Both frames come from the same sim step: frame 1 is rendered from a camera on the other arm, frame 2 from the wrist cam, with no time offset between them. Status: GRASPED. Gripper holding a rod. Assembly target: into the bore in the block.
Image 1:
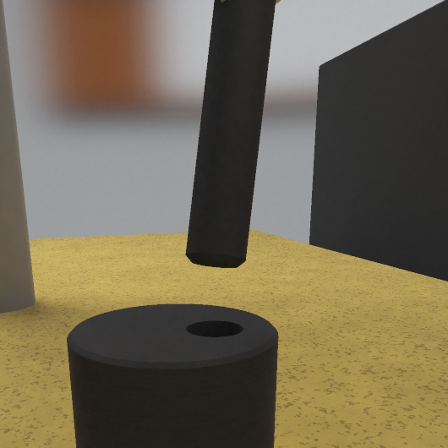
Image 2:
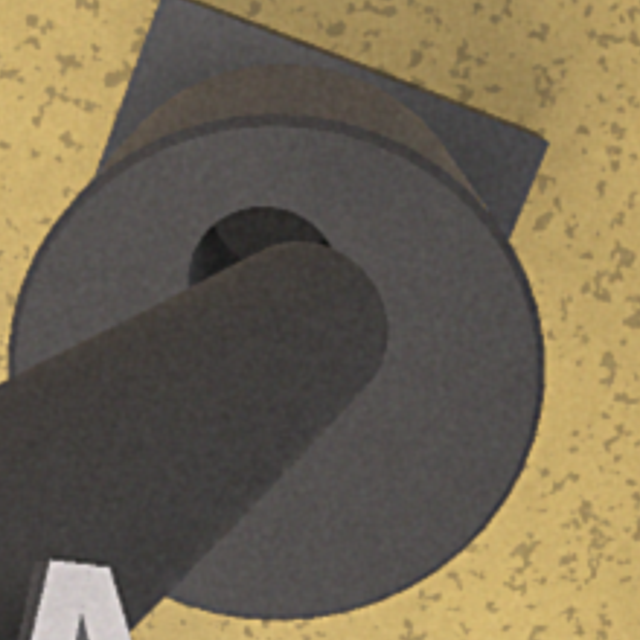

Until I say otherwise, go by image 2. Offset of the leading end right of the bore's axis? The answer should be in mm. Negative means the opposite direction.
5.3

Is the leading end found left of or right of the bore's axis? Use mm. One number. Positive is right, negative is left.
5.3

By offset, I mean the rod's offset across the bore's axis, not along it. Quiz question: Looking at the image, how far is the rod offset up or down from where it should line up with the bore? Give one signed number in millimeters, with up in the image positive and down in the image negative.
+1.0 mm

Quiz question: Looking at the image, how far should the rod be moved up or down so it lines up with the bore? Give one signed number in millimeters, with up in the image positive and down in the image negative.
-1.0 mm

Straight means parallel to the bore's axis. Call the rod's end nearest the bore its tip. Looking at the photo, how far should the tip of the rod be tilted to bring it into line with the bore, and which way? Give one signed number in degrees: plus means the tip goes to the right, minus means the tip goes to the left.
-17°

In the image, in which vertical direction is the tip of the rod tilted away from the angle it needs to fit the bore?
Down
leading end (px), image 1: (214, 264)
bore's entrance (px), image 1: (214, 328)
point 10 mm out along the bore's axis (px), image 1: (214, 298)
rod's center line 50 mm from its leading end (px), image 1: (233, 96)
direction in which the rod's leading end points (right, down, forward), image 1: [-0.11, 0.99, 0.02]
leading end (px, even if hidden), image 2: (308, 323)
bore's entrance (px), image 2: (263, 280)
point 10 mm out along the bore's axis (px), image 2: (261, 303)
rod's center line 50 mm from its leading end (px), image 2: (106, 472)
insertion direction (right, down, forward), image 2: [0.02, -0.11, 0.99]
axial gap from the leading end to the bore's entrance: 21.5 mm
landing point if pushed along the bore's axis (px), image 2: (307, 272)
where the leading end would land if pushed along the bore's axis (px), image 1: (214, 333)
